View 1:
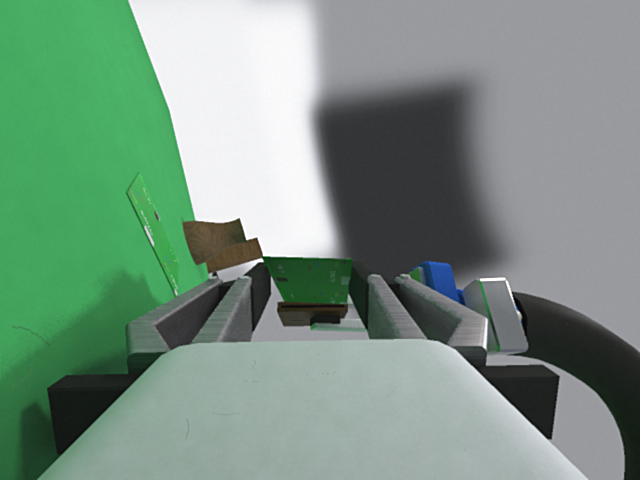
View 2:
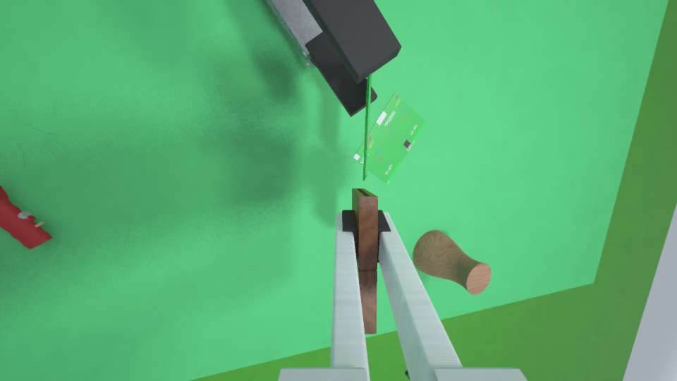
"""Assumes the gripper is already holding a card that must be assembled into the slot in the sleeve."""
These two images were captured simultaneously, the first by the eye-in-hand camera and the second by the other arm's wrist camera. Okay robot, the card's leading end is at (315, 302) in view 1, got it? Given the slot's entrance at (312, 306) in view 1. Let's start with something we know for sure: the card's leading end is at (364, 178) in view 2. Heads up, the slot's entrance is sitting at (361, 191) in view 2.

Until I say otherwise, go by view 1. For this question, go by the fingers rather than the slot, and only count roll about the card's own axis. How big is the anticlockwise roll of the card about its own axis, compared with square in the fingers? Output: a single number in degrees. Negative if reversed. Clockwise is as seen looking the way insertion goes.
-4.7
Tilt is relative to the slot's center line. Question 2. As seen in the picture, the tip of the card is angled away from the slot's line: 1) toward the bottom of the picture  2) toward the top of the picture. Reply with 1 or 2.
1
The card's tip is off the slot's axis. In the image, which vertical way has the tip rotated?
Down
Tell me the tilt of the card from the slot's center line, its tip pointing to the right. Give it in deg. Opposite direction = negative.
4.6
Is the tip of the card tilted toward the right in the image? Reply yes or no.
yes
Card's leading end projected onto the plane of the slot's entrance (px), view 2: (364, 191)
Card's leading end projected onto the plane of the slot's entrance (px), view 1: (315, 304)
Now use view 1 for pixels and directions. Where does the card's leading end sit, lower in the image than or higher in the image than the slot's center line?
Higher
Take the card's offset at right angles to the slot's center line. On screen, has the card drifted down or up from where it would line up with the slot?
Up
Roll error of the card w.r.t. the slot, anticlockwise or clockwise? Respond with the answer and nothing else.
Clockwise
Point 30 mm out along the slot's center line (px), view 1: (313, 296)
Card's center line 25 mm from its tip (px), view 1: (313, 292)
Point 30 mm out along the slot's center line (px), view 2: (362, 141)
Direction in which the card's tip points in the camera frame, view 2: [-0.04, 1.00, -0.01]
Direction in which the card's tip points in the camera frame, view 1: [0.05, 0.48, 0.88]
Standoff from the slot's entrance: 7.8 mm
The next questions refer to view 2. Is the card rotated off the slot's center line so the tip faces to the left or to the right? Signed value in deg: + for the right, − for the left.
-1.9
